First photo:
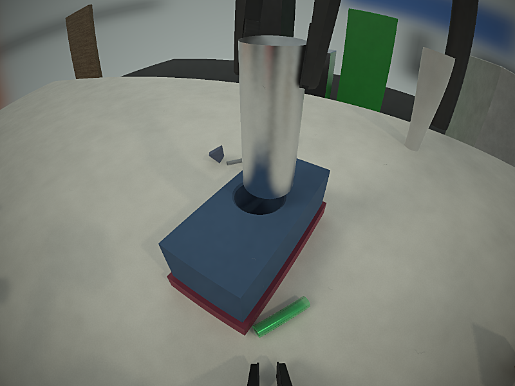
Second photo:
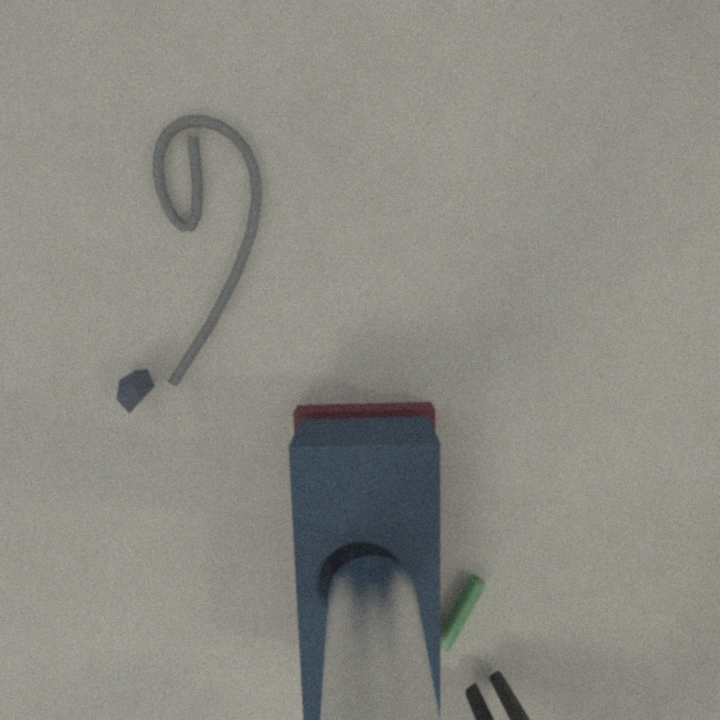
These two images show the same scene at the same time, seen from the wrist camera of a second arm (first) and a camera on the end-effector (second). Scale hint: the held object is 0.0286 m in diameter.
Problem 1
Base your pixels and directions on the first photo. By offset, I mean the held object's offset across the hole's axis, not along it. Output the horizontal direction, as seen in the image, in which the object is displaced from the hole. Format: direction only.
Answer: right
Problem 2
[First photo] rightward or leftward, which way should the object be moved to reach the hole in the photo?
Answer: leftward
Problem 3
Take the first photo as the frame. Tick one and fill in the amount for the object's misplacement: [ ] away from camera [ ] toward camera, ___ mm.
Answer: Away from camera, 1.1 mm
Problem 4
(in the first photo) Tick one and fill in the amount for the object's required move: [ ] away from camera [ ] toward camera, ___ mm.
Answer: Toward camera, 1.1 mm
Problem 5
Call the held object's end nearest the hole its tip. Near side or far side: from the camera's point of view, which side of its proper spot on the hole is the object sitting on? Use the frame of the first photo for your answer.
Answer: Far side
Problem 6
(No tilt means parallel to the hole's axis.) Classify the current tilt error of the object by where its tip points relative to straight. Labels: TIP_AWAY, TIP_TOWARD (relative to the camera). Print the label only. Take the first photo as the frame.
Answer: TIP_AWAY
